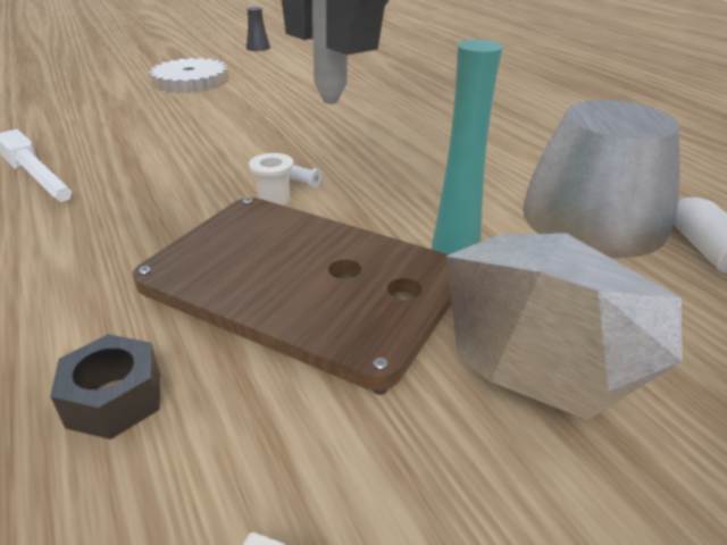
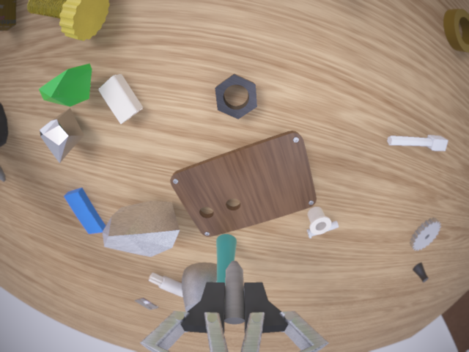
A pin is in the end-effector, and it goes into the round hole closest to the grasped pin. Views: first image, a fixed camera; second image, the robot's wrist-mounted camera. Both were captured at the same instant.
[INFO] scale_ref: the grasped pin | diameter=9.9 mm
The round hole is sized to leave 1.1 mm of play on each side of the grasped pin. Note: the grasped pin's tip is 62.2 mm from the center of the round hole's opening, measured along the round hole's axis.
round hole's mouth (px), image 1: (344, 268)
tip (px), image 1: (330, 102)
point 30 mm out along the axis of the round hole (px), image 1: (343, 195)
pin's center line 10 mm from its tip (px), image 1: (330, 67)
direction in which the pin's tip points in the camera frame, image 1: [-0.03, 0.83, 0.56]
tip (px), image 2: (234, 262)
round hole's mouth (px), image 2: (233, 204)
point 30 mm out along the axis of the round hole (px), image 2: (232, 229)
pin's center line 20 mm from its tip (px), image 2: (234, 292)
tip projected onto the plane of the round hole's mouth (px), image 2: (234, 201)
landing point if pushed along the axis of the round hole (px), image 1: (335, 270)

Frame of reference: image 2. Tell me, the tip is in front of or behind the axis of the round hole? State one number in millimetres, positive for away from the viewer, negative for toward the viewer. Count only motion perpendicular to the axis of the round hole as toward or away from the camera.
-3.5

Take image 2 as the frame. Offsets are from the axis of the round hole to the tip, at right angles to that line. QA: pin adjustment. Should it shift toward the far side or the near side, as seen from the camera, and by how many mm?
Far side, 3.5 mm

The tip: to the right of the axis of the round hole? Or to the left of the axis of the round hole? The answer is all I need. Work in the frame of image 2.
right

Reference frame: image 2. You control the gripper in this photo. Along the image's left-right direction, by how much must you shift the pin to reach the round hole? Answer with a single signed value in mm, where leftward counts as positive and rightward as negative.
+1.2 mm

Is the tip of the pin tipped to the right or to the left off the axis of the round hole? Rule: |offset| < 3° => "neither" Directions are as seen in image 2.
neither

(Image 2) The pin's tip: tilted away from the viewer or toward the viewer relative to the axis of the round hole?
toward

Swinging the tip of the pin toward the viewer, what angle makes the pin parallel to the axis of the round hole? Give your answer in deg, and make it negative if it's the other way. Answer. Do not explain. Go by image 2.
-2

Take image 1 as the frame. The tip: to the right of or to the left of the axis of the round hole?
left

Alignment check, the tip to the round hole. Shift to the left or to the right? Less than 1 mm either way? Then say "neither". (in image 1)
right
